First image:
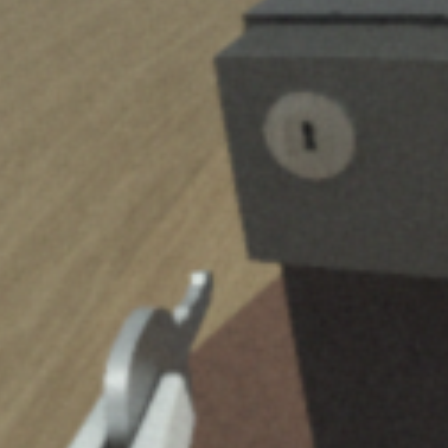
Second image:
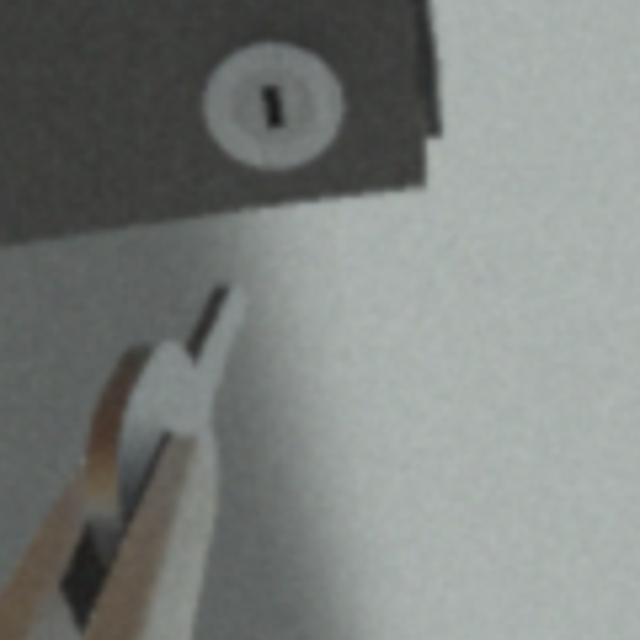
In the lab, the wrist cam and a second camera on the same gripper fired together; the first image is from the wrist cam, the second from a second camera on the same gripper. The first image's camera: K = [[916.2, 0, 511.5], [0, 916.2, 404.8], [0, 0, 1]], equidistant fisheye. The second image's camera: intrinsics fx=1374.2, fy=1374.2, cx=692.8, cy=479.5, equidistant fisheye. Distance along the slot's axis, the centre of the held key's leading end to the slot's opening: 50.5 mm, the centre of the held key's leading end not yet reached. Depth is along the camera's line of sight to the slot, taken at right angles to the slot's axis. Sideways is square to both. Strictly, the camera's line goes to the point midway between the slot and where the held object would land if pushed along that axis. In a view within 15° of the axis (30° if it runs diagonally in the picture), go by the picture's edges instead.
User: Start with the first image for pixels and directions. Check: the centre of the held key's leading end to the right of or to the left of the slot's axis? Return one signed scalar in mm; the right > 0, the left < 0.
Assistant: 1.3
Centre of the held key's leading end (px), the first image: [206, 275]
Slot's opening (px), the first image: [309, 136]
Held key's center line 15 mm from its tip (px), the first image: [181, 329]
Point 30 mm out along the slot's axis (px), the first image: [251, 205]
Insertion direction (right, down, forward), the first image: [0.18, -0.65, 0.74]
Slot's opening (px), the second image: [273, 107]
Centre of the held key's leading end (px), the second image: [236, 293]
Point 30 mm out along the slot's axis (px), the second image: [255, 213]
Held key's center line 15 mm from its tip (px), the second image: [200, 374]
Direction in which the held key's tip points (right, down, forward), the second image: [0.00, -0.67, 0.74]
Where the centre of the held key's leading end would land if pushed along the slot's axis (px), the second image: [270, 96]
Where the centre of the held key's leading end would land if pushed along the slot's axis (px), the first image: [310, 144]
